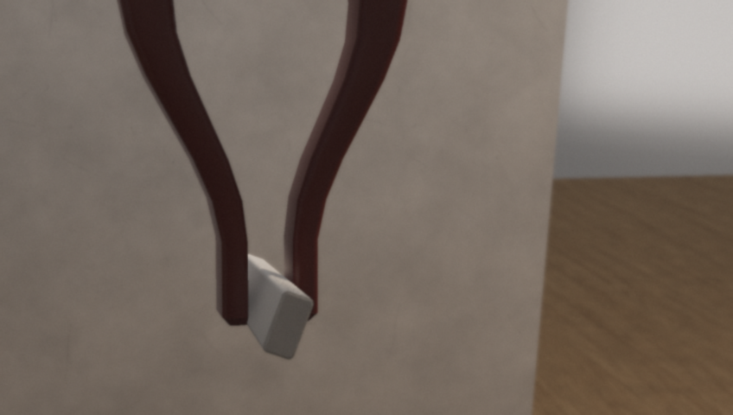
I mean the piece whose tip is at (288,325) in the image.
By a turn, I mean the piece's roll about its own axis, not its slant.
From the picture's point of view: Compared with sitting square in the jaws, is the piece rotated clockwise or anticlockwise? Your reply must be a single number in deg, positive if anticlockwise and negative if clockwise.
-22
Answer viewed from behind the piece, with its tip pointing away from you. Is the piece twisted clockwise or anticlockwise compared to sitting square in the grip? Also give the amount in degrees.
22 degrees anticlockwise
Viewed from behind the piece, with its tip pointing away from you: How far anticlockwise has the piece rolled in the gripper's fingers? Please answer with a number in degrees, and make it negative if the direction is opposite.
22
